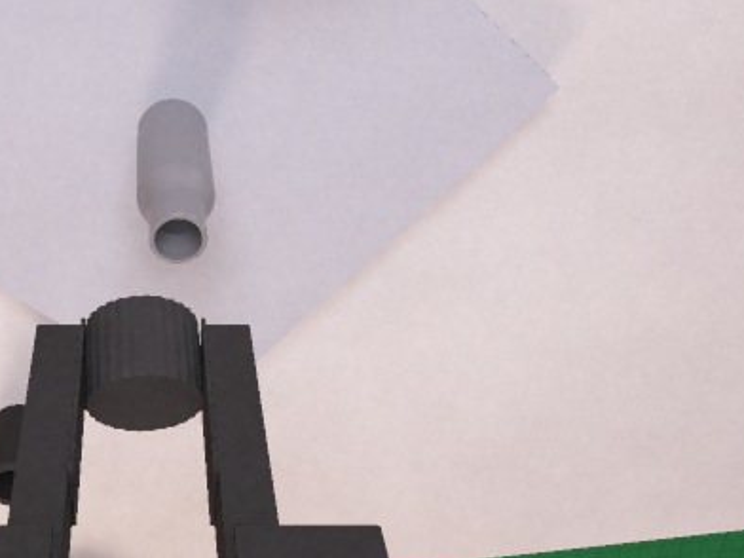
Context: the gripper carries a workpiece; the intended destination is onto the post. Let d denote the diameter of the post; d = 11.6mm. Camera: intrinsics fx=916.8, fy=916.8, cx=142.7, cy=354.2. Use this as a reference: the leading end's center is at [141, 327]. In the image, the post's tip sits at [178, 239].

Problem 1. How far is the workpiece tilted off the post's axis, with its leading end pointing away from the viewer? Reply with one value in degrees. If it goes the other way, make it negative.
-20

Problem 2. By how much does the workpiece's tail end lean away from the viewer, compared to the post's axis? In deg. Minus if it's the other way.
20

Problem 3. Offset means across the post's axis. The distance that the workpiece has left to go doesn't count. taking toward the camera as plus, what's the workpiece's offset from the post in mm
+12.7 mm

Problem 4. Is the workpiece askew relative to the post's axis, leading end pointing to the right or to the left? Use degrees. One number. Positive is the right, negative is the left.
-2
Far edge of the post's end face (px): [178, 264]
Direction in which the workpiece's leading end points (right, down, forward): [-0.04, -0.86, 0.52]

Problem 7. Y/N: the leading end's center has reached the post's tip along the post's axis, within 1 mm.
No
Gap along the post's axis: 45.0 mm
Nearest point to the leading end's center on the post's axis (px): [186, 390]
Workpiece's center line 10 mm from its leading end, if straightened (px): [141, 370]
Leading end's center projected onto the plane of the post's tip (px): [141, 183]
